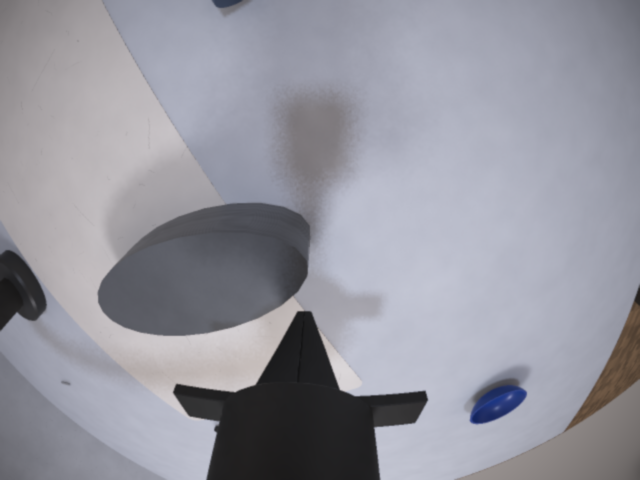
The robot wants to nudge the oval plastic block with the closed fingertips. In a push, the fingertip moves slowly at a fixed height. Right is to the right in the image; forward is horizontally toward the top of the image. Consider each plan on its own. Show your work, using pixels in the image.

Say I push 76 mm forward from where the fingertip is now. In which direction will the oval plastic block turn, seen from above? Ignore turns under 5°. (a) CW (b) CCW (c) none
Center of mass: (190, 274)
Path: (304, 313) to (300, 192)
Looking along the push, its line passes 73 mm right of the center of mass.
Pushing on the right turns it counterclockwise.
Answer: b

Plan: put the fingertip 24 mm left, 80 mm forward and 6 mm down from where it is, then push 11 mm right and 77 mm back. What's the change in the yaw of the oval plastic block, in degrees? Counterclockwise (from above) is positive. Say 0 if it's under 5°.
Center of mass: (190, 274)
Path: (252, 180) to (283, 303)
Looking along the push, its line passes 57 mm left of the center of mass.
Pushing on the left turns it clockwise.
Answer: -35

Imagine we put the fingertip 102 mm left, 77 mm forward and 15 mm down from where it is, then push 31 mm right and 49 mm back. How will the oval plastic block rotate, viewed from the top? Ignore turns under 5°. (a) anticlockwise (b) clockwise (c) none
Center of mass: (190, 274)
Path: (135, 189) to (193, 260)
Looking along the push, its line passes 6 mm left of the center of mass.
Pushing on the left turns it clockwise.
Answer: b
